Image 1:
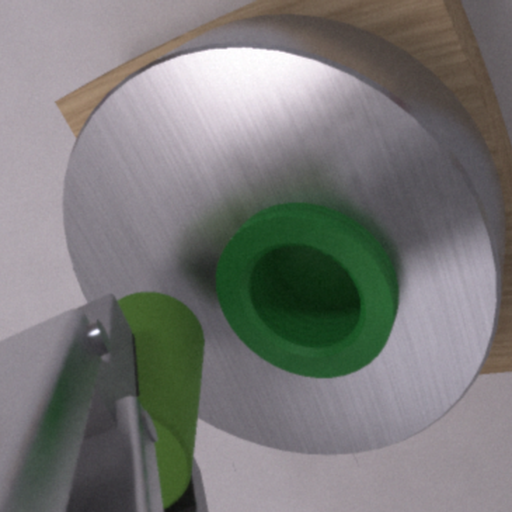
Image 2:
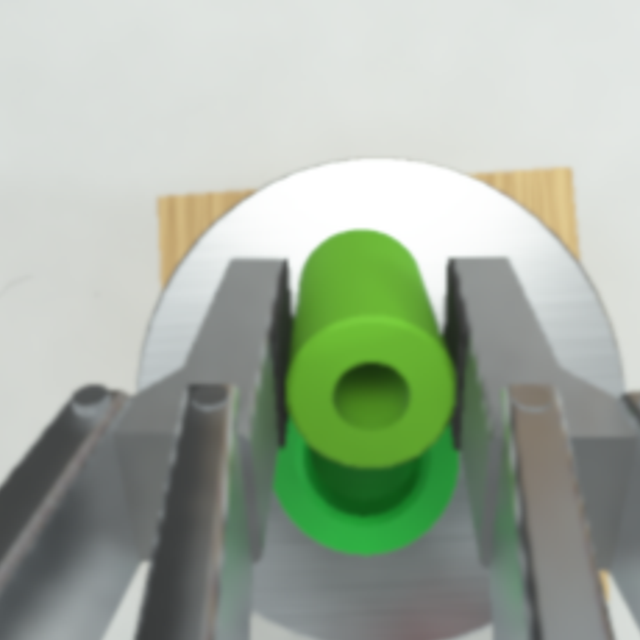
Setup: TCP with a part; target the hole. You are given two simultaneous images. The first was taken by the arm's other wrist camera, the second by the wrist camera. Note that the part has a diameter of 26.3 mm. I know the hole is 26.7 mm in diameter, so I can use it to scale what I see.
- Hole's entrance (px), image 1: [301, 302]
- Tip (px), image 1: [150, 341]
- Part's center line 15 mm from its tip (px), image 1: [143, 372]
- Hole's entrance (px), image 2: [362, 456]
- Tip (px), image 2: [360, 286]
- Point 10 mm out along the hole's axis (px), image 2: [362, 463]
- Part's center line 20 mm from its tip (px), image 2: [364, 323]
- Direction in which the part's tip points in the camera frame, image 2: [0.03, -0.34, 0.94]
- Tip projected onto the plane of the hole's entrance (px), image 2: [360, 289]
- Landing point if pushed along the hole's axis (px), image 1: [169, 318]
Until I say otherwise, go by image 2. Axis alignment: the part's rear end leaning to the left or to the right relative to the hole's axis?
Right
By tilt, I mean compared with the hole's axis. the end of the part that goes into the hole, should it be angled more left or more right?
right
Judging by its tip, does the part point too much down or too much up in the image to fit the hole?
up
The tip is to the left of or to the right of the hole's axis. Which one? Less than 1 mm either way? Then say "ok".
ok
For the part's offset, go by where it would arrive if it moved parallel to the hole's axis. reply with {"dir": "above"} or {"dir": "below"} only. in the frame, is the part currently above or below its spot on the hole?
{"dir": "above"}
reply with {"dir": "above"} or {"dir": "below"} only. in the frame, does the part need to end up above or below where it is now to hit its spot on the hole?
{"dir": "below"}
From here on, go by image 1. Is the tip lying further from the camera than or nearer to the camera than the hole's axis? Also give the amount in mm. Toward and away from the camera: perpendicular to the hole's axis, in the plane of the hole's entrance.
28.2 mm further
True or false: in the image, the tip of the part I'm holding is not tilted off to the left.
False
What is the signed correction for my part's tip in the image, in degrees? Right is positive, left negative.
14°
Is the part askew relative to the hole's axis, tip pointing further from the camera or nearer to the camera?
Further
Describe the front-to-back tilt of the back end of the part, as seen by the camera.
Leaning toward the camera
